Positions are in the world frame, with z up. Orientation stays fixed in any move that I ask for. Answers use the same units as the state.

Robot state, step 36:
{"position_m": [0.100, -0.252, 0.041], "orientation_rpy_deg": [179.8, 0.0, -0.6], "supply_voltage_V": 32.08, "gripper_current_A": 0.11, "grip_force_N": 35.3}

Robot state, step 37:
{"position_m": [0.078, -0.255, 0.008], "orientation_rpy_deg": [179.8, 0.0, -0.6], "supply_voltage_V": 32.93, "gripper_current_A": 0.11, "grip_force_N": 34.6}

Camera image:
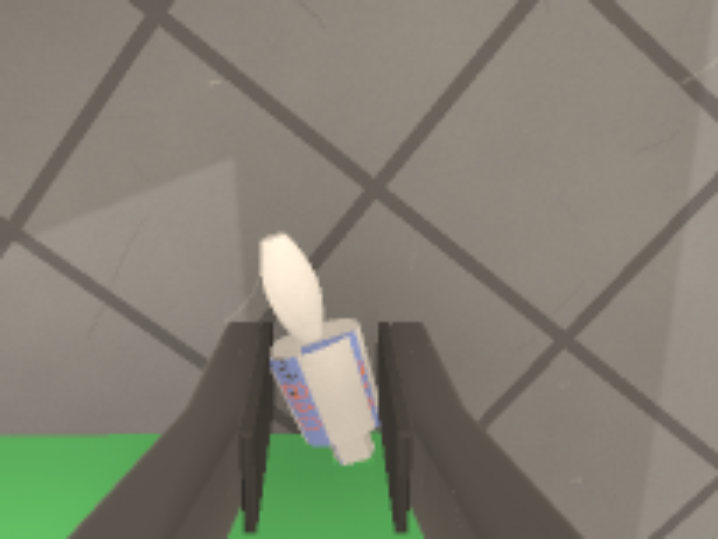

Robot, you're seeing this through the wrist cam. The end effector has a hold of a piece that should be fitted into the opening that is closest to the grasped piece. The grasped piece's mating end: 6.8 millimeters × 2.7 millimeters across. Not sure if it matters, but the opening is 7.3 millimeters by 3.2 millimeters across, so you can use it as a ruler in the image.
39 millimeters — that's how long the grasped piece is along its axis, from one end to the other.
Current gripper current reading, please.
0.11 A

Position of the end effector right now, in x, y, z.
[0.078, -0.255, 0.008]
